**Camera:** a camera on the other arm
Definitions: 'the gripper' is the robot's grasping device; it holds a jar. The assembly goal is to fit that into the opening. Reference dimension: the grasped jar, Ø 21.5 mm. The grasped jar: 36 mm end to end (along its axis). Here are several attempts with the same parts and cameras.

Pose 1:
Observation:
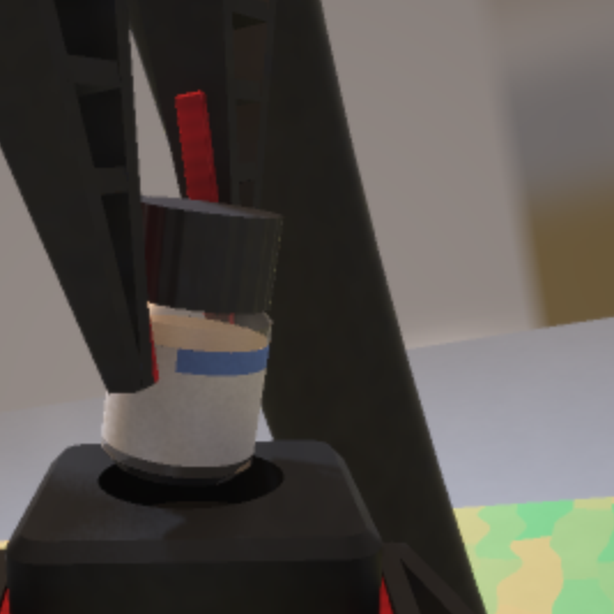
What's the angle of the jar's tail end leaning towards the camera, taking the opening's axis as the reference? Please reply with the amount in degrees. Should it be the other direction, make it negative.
3
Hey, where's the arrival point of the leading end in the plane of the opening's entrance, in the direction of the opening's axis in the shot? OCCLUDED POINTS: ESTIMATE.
(175, 472)

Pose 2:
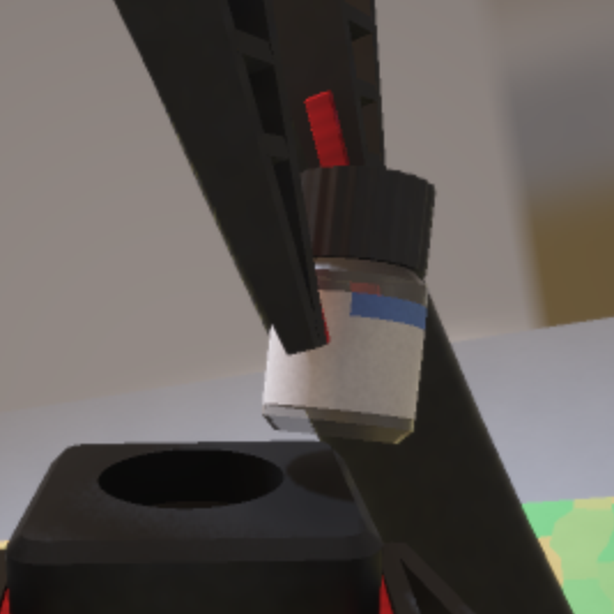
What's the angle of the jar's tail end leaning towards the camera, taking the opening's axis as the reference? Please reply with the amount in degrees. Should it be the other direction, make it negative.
-16
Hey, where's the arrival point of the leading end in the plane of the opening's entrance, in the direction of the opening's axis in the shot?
(334, 466)

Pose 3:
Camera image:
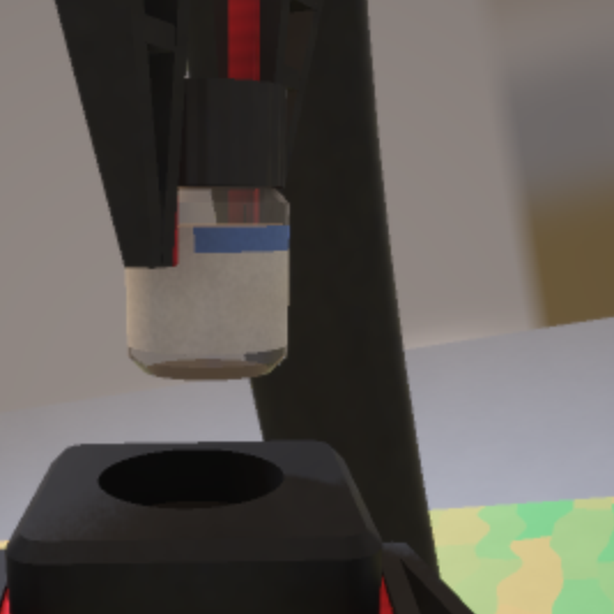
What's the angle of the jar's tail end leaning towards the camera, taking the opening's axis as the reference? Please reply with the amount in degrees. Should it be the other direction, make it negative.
-2
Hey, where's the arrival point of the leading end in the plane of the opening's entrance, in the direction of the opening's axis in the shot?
(209, 476)

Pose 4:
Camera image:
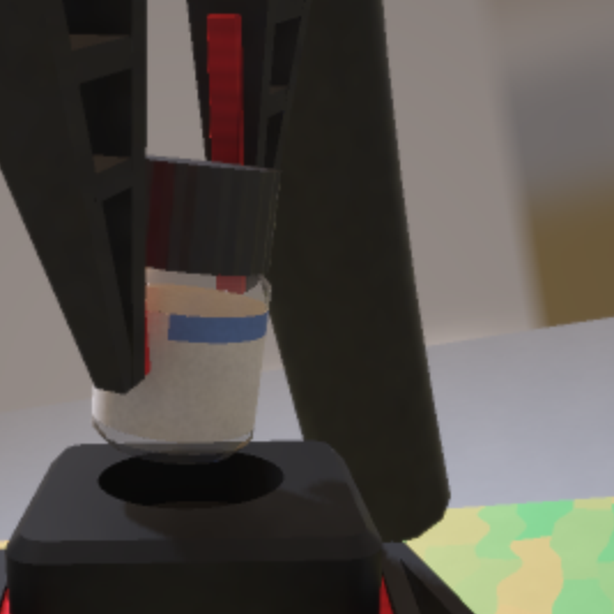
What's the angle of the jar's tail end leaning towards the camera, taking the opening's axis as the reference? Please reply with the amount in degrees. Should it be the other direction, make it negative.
3
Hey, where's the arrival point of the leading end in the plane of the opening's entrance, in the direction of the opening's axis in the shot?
(172, 488)

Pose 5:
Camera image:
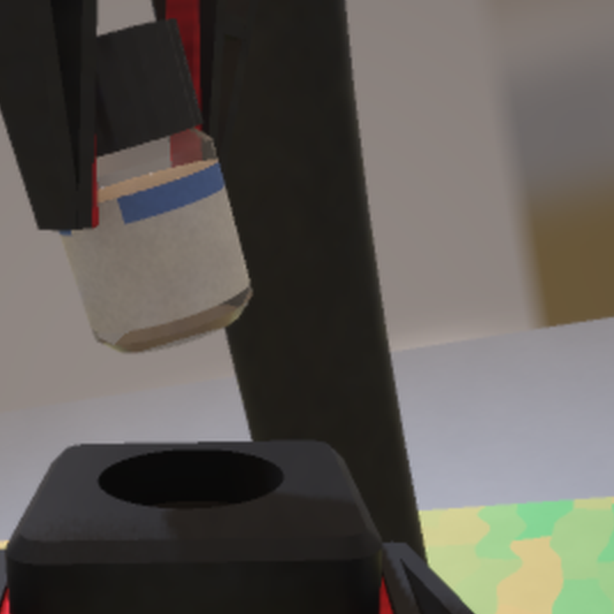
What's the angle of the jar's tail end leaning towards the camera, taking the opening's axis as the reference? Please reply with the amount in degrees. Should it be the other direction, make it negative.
5
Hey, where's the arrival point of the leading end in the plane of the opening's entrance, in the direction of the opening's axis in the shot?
(181, 482)
